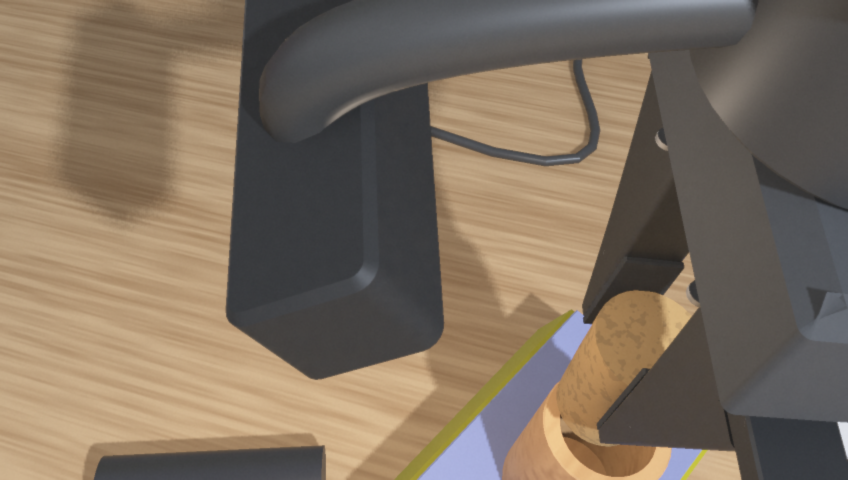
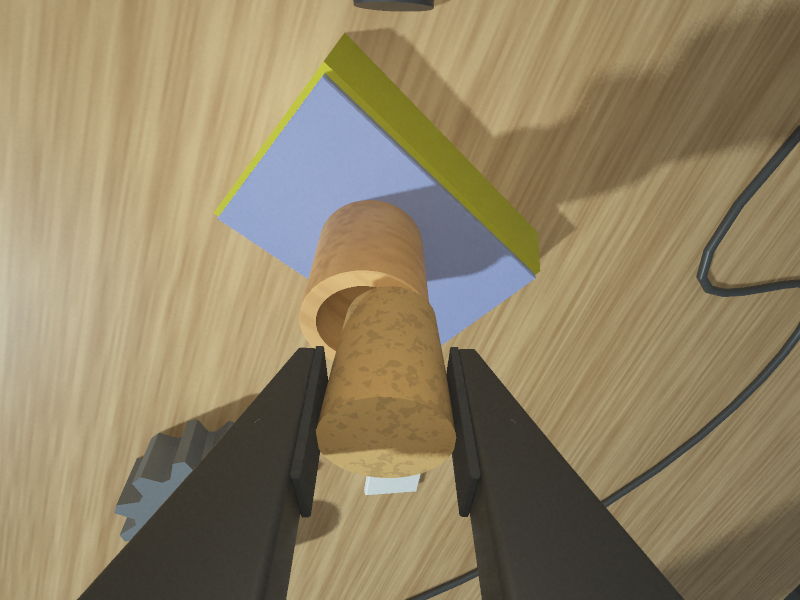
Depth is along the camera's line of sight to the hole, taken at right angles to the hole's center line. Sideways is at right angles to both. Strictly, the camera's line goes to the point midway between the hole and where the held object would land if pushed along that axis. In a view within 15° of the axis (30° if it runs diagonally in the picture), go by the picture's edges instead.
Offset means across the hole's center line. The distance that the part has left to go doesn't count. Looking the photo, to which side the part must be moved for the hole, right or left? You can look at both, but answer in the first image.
Right
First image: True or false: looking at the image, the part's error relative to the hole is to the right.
False
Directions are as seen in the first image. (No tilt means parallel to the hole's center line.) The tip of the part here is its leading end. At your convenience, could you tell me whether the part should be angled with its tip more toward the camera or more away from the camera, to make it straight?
Toward
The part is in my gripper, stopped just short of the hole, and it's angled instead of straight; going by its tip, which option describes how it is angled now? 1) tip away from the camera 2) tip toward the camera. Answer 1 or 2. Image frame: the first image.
1
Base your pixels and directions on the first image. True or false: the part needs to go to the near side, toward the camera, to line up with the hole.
True
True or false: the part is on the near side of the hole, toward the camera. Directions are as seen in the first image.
False
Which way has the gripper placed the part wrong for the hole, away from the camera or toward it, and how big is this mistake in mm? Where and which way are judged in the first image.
Away from the camera, 4 mm.
